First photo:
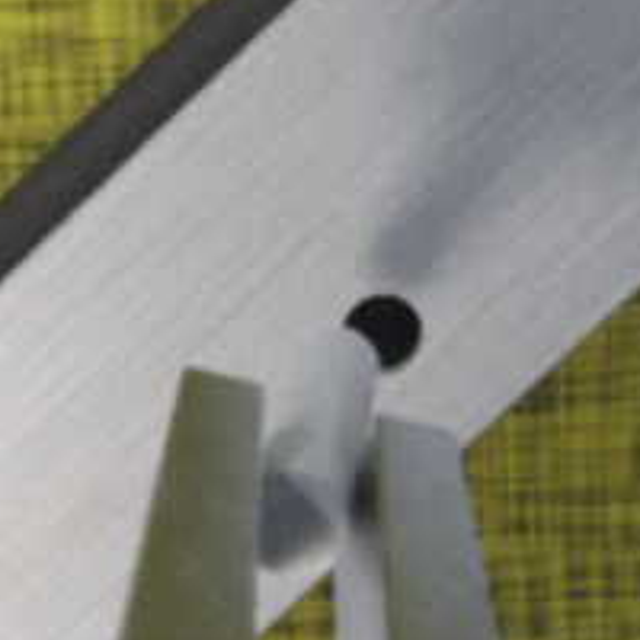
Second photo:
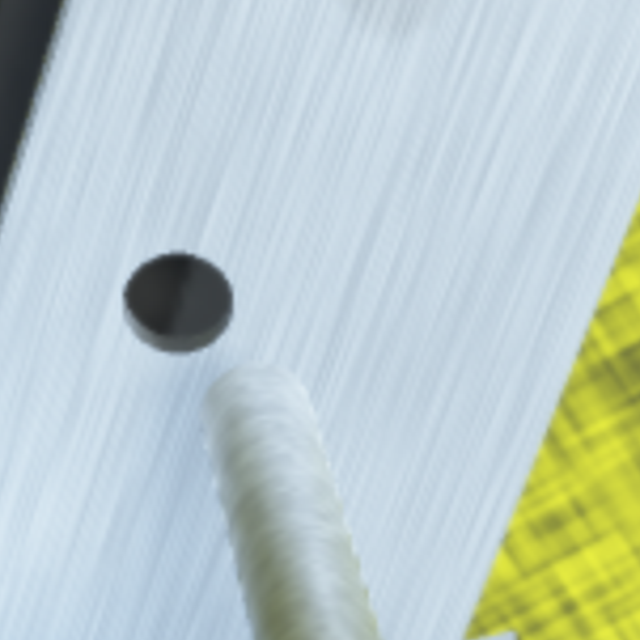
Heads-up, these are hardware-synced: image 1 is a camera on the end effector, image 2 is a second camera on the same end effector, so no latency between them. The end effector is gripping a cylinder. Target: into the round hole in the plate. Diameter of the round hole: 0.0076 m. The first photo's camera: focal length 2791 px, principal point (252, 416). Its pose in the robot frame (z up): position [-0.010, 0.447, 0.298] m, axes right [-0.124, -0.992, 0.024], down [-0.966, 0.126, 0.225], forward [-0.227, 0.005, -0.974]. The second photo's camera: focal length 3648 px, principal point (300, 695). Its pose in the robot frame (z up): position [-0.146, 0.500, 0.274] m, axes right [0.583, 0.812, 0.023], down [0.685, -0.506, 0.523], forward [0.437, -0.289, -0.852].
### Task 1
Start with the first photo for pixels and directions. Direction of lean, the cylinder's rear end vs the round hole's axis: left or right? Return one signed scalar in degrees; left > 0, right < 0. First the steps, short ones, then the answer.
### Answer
Tip at (337, 368)
50 mm back along its center line: (297, 508)
If it were straight, that would be at (377, 525)
The difference has a component of 79.1 px left
At about 15.01 px/mm, that's 79.1 / 15.01 = 5.3 mm
Its rear end leans asin(5.3 / 50) = 6° that way, so its tip points right
=> 6

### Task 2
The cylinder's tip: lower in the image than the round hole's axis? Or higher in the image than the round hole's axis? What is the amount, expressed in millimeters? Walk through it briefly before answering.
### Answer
Tip at (337, 368), round hole at (382, 334)
Gap along the axis ≈ 19.5 mm
Pushed straight in, it lands at (325, 323)
Its miss has a component of 10.8 px up in the image
Scale that way ≈ 10.8 px/mm
Offset = 10.8 / 10.8 = 1.0 mm
=> Higher, 1.0 mm

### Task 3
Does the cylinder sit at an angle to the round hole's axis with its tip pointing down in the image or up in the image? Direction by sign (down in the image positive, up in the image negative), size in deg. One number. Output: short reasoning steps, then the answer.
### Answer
Tip at (337, 368)
50 mm back along its center line: (297, 508)
If it were straight, that would be at (377, 525)
The difference has a component of 16.0 px up in the image
At about 14.52 px/mm, that's 16.0 / 14.52 = 1.1 mm
Its rear end leans asin(1.1 / 50) = 1° that way, so its tip points down in the image
=> 1

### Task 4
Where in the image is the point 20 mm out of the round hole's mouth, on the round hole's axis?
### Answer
(399, 381)

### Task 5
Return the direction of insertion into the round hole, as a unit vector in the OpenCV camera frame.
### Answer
[-0.02, -0.23, 0.97]

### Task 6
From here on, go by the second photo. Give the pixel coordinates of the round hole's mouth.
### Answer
(178, 303)

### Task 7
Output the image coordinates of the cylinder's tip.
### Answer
(255, 413)

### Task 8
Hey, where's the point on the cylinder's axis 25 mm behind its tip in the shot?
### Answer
(306, 601)

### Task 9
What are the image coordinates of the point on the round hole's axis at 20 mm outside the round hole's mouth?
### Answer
(176, 441)

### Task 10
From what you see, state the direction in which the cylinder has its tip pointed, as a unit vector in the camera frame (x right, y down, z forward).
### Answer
[-0.13, -0.49, 0.86]

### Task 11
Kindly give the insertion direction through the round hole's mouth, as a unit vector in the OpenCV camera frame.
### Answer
[-0.02, -0.52, 0.85]

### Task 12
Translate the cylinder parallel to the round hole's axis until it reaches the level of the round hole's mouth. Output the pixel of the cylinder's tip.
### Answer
(252, 281)

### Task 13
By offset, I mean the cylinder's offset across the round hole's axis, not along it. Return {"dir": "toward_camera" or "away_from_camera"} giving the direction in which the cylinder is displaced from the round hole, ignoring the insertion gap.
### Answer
{"dir": "toward_camera"}

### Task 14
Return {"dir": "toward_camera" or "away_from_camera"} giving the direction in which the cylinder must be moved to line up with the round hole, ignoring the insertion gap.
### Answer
{"dir": "away_from_camera"}
